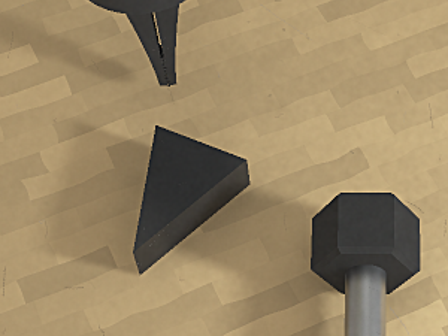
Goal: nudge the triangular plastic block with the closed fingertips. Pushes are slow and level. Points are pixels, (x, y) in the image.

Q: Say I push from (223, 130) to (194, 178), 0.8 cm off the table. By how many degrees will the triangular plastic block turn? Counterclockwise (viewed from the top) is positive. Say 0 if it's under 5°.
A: 0
